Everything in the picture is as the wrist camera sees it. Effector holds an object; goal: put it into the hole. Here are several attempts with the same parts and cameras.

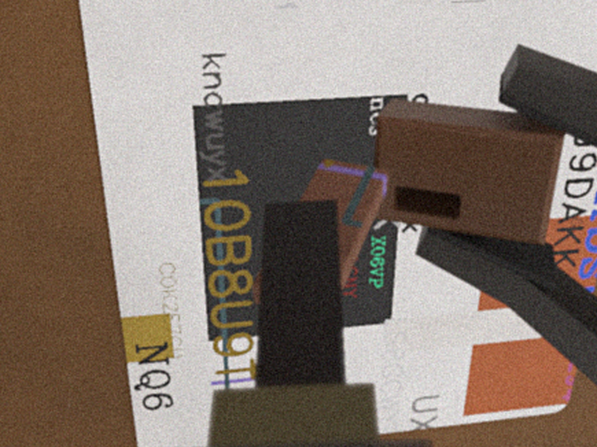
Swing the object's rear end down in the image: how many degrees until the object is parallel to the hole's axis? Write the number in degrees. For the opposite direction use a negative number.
-14.5

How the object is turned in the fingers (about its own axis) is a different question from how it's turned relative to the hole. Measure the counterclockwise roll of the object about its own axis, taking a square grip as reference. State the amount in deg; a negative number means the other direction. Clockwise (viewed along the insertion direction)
-2.6

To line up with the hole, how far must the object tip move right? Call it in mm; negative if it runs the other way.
14

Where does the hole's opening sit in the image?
(426, 202)

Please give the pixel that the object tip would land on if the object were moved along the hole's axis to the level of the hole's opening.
(370, 155)

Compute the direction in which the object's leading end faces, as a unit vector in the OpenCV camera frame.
[0.33, -0.66, 0.67]

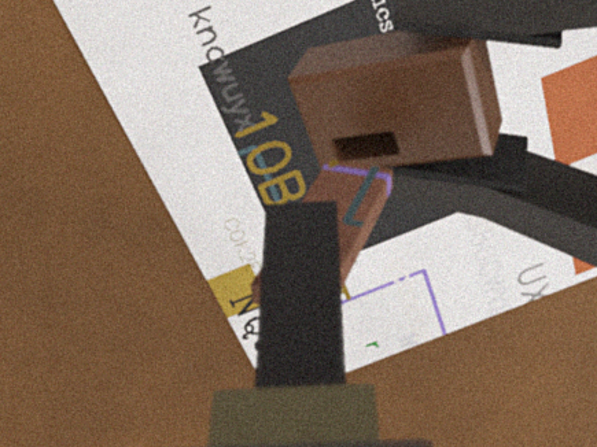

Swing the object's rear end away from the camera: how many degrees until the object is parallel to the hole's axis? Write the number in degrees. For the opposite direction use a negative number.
-1.2

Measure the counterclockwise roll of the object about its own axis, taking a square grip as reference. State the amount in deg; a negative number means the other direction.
-0.1

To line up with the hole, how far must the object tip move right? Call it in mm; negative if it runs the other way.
-2

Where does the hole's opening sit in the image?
(364, 146)

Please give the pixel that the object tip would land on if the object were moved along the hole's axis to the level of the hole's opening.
(372, 148)

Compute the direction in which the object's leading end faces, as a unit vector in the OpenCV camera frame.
[0.37, -0.66, 0.65]

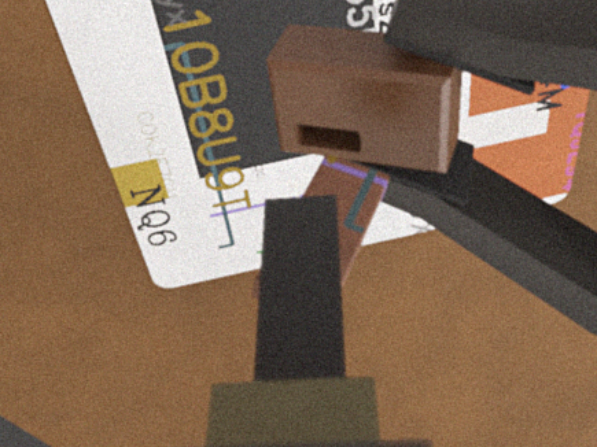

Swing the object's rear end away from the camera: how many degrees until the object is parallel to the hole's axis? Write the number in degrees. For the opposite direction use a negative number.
5.0

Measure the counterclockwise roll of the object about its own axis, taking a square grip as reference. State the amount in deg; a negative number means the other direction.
-14.0

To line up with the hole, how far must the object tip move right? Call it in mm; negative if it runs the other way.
-9

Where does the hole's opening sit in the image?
(328, 138)

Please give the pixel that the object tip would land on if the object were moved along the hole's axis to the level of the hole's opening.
(370, 139)

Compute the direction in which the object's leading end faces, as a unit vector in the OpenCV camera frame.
[0.33, -0.66, 0.67]
